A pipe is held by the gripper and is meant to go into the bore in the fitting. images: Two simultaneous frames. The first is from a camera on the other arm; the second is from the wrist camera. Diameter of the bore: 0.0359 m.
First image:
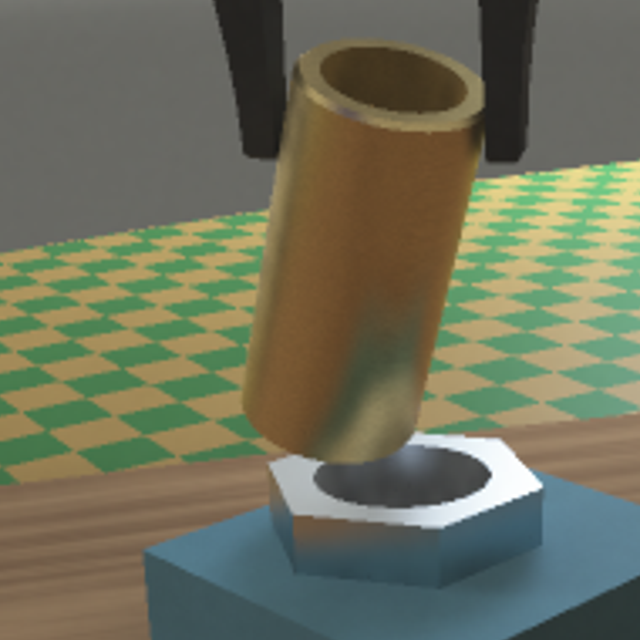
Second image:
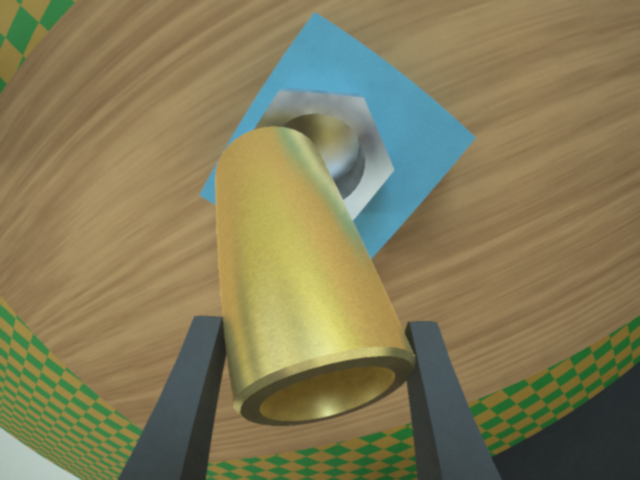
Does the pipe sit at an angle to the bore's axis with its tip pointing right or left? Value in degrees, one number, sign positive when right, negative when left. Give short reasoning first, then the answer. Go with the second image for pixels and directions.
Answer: Tip at (269, 175)
50 mm back along its center line: (302, 302)
If it were straight, that would be at (235, 260)
The difference has a component of 74.1 px right
At about 4.78 px/mm, that's 74.1 / 4.78 = 15.5 mm
Its rear end leans asin(15.5 / 50) = 18° that way, so its tip points left
Final answer: -18

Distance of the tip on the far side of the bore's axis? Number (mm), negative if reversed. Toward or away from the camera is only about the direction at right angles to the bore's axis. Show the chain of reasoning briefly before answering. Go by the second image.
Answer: The second image: tip at (269, 175), bore at (315, 162)
The first image: tip at (329, 407), bore at (402, 474)
Let g be the gap along the axis, d the offset away from the second image's camera, and s the offset to the right in the second image
s ≈ -14.0 mm
In the second image it looks 5.0 mm out along the axis: 0.29 g + 0.94 d + 0.18 s = 5.0
In the first image it looks 13.9 mm out along the axis: 0.94 g - 0.32 d - 0.16 s = 13.9
Solving: g = 13.7 mm, d = 3.8 mm
Final answer: 3.8

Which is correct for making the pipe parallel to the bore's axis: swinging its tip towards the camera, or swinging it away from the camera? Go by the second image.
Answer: away

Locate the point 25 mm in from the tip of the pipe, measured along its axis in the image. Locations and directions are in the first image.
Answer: (349, 303)

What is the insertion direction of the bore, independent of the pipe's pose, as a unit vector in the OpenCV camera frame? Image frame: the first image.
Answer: [0.01, 0.92, 0.40]

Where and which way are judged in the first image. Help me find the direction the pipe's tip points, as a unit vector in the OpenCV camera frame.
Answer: [-0.20, 0.74, 0.65]

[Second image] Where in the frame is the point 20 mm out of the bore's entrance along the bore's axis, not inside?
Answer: (314, 181)

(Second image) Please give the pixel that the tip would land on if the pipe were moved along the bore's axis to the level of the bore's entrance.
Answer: (275, 163)

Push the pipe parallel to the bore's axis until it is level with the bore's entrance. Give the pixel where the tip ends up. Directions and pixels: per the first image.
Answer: (331, 471)

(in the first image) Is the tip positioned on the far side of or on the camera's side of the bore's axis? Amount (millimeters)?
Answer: 3.2 mm to the far side

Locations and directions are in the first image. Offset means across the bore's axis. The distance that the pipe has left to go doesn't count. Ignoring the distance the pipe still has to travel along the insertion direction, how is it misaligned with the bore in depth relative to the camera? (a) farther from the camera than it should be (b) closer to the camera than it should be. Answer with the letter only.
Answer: a

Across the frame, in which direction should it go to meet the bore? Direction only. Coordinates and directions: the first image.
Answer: right

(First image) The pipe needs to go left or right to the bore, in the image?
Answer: Right
